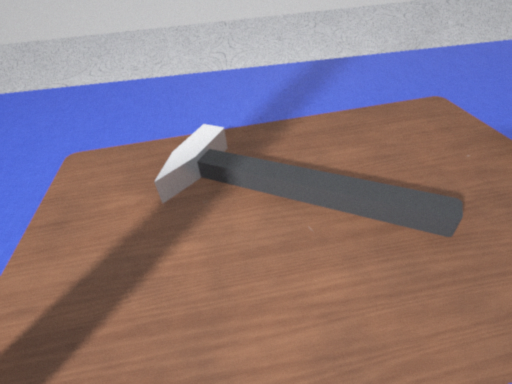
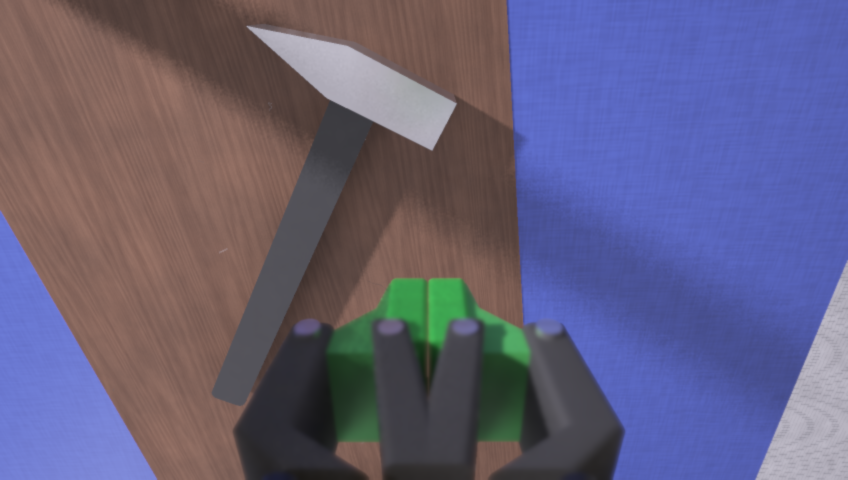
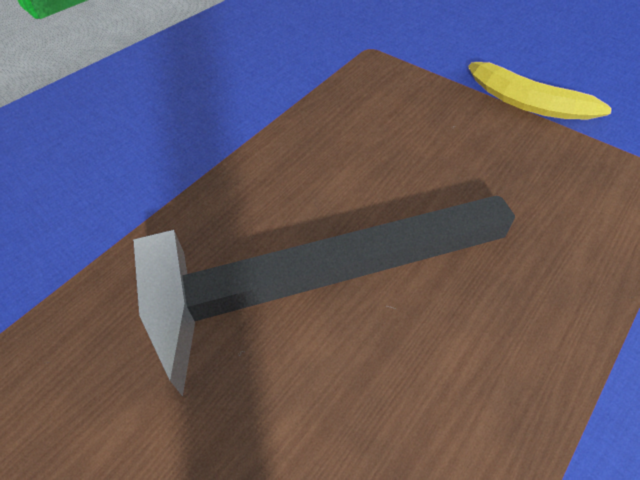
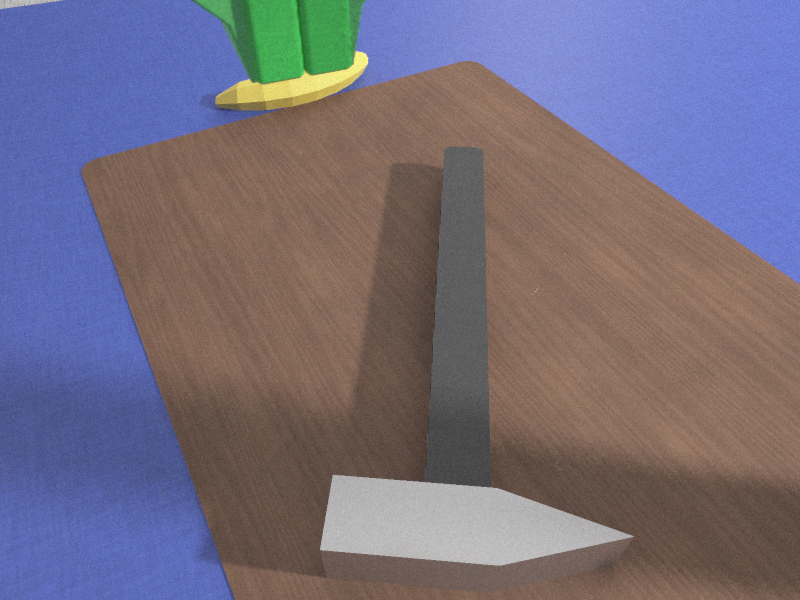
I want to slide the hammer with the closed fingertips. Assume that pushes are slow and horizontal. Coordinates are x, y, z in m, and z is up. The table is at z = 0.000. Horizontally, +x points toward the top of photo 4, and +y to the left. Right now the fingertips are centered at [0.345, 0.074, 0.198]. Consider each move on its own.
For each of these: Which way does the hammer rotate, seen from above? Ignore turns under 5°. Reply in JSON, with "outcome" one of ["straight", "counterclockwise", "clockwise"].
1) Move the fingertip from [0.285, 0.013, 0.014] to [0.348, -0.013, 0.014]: {"outcome": "counterclockwise"}
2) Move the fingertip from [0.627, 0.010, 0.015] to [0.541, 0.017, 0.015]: {"outcome": "straight"}
